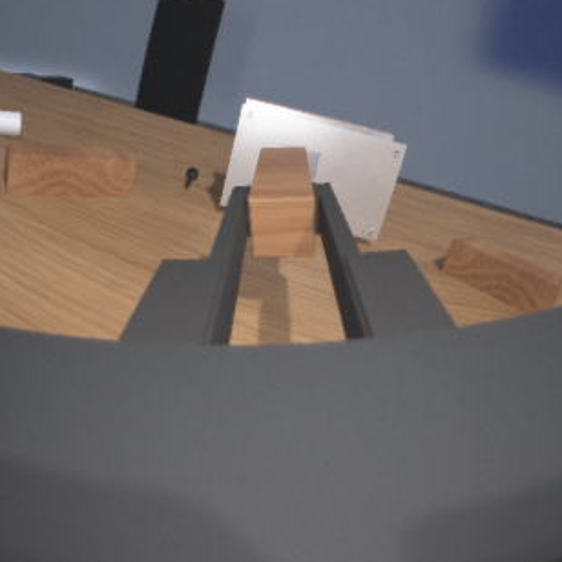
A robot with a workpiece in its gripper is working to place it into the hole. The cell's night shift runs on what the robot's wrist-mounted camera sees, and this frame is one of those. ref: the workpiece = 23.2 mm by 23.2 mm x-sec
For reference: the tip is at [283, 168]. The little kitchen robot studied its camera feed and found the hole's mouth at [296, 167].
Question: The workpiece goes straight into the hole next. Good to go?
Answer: Not yet. Tilt the workpiece's tail end 3° toward the top of the picture, pivoting on its tip. Roll it 17° clockwise, as seen from its tail end. Move the workpiece 0.81 cm right and 0.68 cm toward the bottom of the picture. Then guide it straight in.
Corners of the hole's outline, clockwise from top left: [282, 144], [321, 153], [310, 191], [272, 181]
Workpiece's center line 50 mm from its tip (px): [283, 202]
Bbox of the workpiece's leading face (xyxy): [262, 147, 305, 188]
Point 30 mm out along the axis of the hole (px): [299, 181]
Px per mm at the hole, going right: 1.7
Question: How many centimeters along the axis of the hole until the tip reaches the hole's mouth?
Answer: Hard to tell when looking along the axis: probably 2.00 to 4.60 cm. A look from the side would settle it.
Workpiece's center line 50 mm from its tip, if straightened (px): [285, 197]
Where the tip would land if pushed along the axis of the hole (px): [283, 156]
